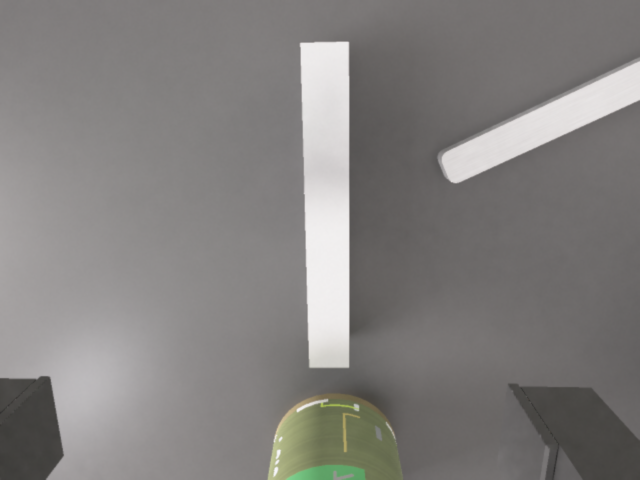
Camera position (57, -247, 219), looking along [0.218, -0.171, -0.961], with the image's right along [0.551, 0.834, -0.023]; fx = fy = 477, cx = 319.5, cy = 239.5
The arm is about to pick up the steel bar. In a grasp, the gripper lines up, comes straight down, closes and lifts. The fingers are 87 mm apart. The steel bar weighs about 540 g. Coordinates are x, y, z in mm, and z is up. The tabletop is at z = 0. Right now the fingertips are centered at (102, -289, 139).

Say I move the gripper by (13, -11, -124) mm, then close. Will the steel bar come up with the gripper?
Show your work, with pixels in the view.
Open fingertips: (209, 276) and (399, 278)
Their height above the table: 15 mm
Way in: clear.
The fingers overlap it by 13 mm from their tips.
Width at the pads: 19 mm
Once gripped, the pads press on it head-on.
Weight: about 540 g
Center of mass: (327, 212), 30 mm horizontally from the middle of where it's gripped
The pads can hold that.
Answer: Yes

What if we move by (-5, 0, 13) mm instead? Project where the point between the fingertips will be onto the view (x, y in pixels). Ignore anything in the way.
(250, 447)

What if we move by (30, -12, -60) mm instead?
(320, 387)

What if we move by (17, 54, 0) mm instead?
(571, 350)

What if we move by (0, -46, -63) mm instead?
(187, 363)

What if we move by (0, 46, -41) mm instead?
(439, 238)

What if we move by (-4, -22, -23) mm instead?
(205, 390)
